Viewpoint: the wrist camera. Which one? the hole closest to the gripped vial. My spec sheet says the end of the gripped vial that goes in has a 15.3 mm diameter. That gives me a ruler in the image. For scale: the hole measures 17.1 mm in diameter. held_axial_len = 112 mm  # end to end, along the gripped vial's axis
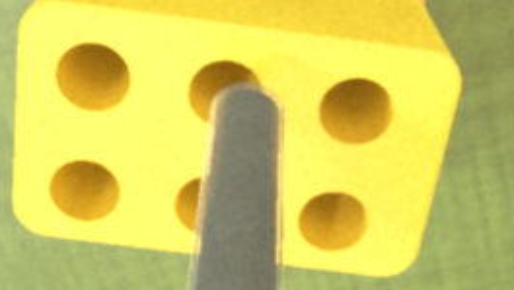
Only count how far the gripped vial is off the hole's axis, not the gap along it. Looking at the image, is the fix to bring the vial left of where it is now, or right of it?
The fix is to bring it left.
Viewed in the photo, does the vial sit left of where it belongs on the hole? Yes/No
No
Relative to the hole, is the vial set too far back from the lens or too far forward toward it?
Too far forward toward the lens, 4 mm.
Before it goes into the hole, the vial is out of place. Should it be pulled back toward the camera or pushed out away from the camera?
Pushed out
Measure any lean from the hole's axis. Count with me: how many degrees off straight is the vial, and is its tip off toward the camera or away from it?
12 degrees, toward the camera.
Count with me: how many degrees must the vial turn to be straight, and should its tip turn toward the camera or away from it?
12 degrees, away from the camera.
